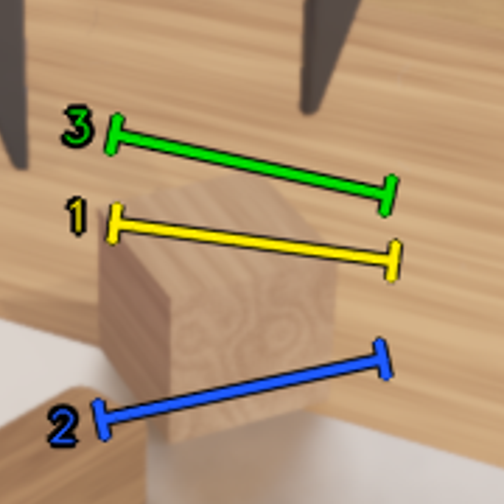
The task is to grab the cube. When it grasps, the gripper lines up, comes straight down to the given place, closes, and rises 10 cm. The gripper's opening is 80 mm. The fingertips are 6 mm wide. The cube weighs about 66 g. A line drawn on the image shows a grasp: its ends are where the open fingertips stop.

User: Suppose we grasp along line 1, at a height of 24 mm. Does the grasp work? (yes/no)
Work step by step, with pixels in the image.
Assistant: Open fingertips: (114, 223) and (393, 261)
Way in: clear.
The fingers overlap it by 24 mm from their tips.
They meet a corner or a slope.
That's too steep for friction to hold.
Answer: no
